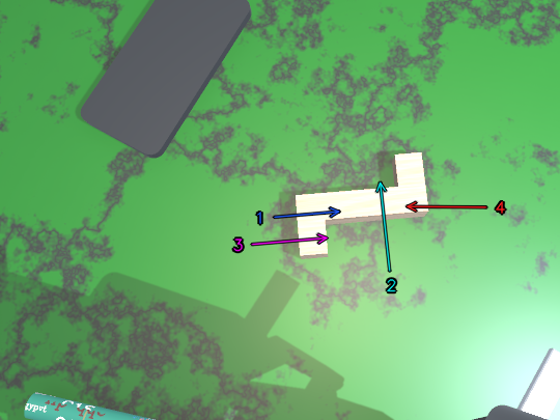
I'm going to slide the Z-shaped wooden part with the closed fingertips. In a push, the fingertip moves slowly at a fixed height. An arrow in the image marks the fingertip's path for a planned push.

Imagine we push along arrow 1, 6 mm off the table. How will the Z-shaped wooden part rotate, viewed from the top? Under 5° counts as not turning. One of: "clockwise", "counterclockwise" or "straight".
straight
